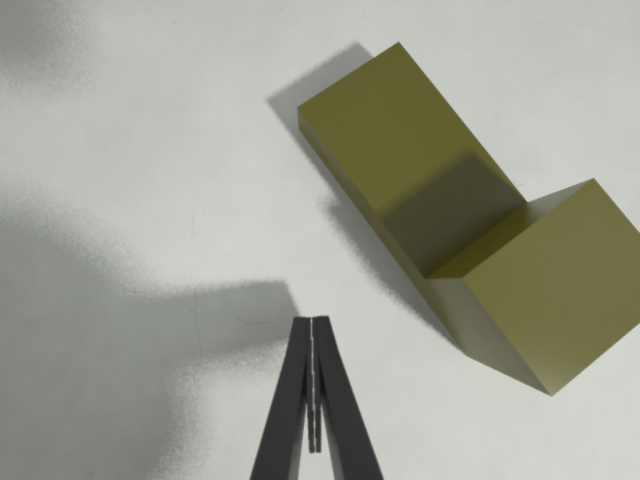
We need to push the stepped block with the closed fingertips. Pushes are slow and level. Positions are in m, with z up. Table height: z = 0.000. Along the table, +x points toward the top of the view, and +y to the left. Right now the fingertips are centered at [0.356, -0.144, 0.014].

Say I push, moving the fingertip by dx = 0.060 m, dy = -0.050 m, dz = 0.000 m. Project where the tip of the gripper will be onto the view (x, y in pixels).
[445, 170]

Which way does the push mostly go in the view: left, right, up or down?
up

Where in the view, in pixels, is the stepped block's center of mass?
[462, 223]

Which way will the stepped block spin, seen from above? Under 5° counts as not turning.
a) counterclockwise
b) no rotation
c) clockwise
c

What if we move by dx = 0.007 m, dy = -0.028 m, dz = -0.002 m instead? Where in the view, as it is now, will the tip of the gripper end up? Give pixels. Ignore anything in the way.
[390, 314]

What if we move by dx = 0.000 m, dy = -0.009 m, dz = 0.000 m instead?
[338, 336]
